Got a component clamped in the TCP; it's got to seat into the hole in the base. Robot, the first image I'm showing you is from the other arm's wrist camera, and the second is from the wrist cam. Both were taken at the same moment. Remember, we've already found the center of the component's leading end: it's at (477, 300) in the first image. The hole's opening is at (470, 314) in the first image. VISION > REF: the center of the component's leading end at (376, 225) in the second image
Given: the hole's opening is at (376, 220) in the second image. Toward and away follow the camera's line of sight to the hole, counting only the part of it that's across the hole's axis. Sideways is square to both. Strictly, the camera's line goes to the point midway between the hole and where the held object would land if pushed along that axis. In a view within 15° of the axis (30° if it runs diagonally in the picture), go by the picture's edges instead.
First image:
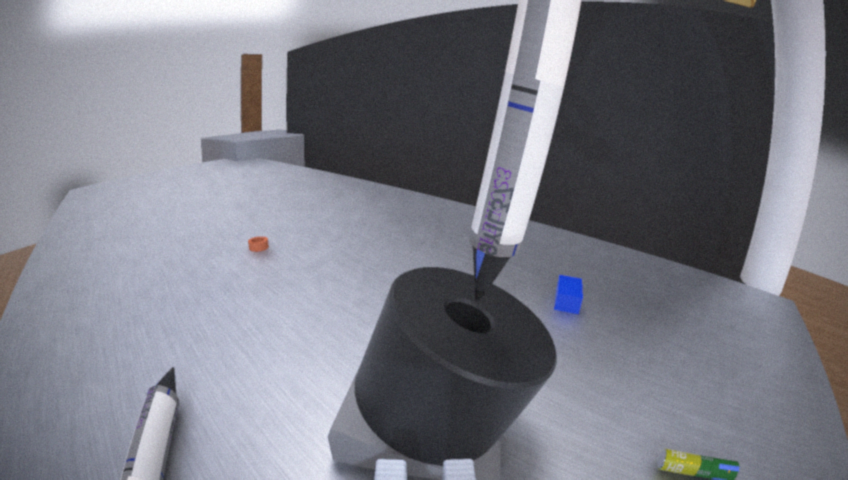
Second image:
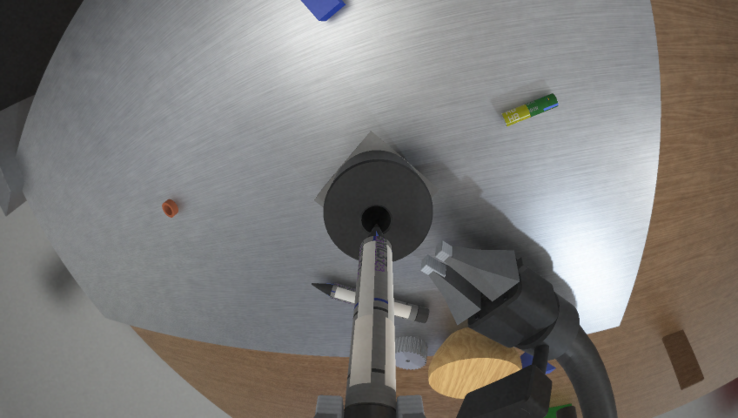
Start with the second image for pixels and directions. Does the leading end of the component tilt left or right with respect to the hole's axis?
right
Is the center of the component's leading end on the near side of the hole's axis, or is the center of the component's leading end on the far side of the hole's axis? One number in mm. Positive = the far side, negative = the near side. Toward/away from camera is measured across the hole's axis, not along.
0
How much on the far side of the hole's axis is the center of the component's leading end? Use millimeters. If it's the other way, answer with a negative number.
0
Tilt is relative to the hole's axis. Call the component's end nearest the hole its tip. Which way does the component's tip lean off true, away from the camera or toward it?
Toward
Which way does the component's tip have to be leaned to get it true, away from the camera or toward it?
Away
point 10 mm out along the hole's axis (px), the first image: (480, 294)
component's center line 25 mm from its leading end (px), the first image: (494, 243)
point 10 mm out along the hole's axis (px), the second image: (376, 226)
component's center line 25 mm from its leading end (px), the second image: (375, 248)
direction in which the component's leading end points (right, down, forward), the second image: [0.04, -0.50, 0.87]
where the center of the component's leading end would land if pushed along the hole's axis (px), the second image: (376, 221)
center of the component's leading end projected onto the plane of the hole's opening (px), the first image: (469, 314)
